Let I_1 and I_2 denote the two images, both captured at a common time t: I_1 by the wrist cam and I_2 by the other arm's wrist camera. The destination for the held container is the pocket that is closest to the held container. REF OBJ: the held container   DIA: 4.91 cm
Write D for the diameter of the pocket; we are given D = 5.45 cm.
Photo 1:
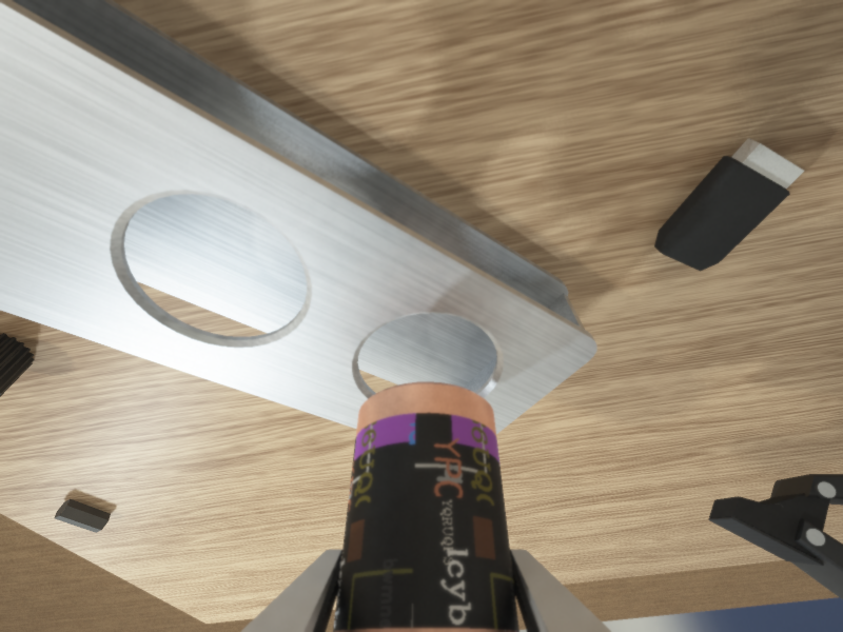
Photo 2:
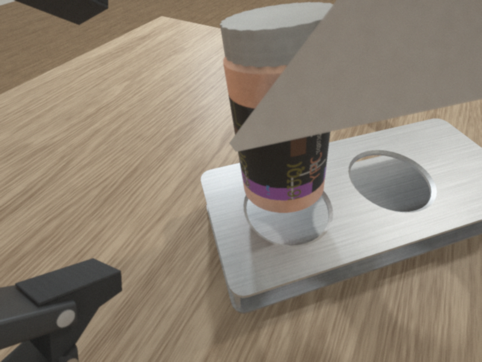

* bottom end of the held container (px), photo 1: (426, 413)
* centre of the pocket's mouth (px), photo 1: (428, 370)
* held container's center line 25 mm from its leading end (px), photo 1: (426, 483)
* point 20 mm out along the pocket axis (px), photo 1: (430, 413)
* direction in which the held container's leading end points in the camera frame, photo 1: [0.00, -0.77, 0.64]
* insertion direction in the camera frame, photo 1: [-0.04, -0.64, 0.77]
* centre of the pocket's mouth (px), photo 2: (287, 205)
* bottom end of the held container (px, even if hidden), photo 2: (283, 185)
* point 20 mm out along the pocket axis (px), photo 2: (291, 187)
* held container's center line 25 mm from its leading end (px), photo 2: (282, 153)
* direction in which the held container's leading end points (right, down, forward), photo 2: [0.13, 0.74, 0.66]
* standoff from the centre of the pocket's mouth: 15 mm
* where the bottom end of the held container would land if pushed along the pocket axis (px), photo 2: (280, 199)
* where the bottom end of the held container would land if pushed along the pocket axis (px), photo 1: (424, 382)
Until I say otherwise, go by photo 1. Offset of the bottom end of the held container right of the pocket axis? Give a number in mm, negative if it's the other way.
-2
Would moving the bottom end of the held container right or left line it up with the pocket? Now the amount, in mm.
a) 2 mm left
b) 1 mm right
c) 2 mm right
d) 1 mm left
c
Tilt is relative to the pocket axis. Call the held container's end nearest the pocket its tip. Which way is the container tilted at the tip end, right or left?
Right
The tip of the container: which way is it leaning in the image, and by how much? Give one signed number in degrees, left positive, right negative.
-3°
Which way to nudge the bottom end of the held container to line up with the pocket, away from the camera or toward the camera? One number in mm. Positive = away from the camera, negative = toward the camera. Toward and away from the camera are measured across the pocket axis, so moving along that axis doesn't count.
-6
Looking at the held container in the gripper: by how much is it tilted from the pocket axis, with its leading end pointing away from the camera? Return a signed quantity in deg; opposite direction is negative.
-10
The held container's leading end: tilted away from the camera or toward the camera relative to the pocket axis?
toward
